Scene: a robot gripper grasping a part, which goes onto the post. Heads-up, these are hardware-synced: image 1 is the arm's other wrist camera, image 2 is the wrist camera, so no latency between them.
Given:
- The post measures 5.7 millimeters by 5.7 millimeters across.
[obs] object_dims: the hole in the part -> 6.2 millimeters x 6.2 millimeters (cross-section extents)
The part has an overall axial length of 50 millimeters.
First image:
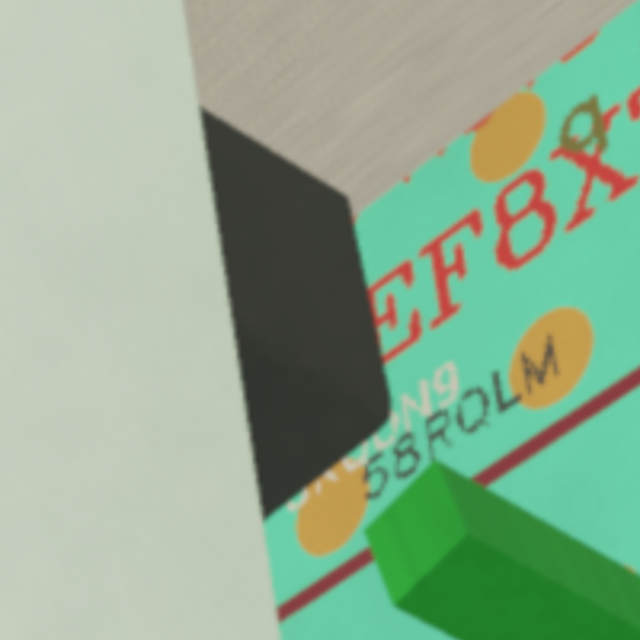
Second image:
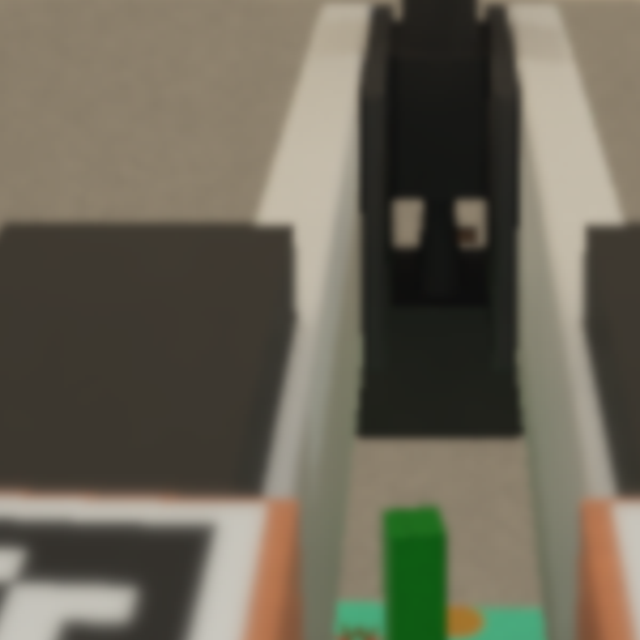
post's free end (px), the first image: x=414, y=531
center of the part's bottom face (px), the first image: x=263, y=389
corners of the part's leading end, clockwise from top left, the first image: x=146, y=362, x=350, y=187, x=400, y=420, x=173, y=598
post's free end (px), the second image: x=414, y=521
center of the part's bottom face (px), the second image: x=438, y=403
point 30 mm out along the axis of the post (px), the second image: x=412, y=236
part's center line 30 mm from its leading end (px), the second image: x=439, y=102
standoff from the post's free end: 12 mm
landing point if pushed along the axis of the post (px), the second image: x=438, y=515
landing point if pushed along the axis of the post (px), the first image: x=442, y=489
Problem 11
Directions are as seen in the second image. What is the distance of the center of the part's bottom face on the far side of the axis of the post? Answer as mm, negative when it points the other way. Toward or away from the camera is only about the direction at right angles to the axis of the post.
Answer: 1
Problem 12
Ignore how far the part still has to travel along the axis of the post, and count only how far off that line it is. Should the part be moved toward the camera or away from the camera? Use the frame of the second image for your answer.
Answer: toward the camera
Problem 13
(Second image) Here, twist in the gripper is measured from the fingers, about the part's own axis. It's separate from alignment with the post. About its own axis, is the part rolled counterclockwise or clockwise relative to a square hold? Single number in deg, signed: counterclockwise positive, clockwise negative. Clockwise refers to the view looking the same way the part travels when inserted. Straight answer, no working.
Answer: 0
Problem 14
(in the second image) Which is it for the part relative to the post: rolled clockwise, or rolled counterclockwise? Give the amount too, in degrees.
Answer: clockwise, 10 degrees
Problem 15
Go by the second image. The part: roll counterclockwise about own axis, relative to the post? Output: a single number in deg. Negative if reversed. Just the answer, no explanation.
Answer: -10
